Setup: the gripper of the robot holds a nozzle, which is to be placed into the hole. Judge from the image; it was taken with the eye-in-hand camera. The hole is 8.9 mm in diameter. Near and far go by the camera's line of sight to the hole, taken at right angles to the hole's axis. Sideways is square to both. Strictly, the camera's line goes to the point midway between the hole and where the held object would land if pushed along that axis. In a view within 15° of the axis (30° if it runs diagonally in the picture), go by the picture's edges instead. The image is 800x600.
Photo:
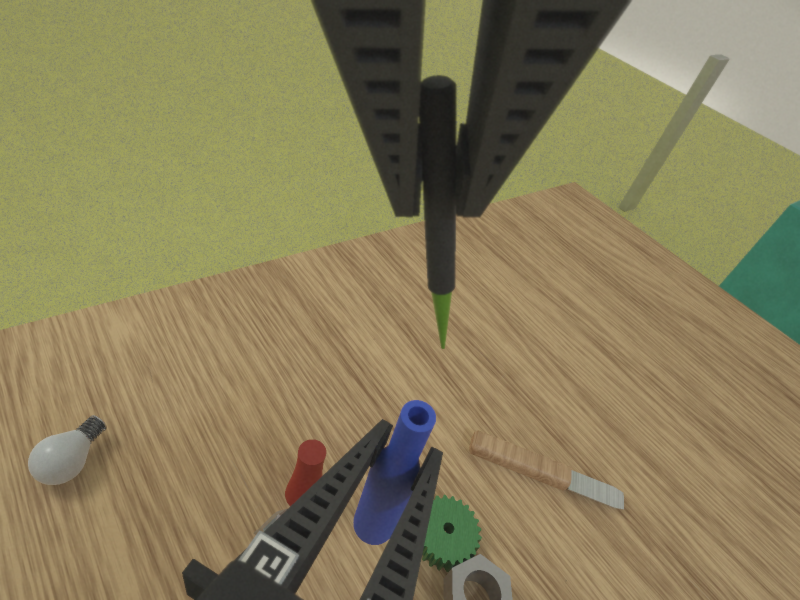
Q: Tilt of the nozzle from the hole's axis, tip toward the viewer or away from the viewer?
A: away

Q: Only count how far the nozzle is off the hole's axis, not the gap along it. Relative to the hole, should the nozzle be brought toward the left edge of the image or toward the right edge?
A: It should be brought toward the right edge.

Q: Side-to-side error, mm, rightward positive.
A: -1 mm

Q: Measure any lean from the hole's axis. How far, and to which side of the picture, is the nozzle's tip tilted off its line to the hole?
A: 14° to the right

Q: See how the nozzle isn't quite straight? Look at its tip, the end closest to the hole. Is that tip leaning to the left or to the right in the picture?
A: Right

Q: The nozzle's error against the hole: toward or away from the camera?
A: Away

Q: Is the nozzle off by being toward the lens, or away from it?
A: Away from the lens, 1 mm.
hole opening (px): (418, 415)
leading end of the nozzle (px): (443, 347)
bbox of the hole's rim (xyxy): [408, 406, 429, 425]
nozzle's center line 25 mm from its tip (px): (441, 299)
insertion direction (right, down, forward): [-0.19, 0.67, 0.71]
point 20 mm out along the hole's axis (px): (429, 388)
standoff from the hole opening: 44 mm
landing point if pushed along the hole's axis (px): (417, 411)
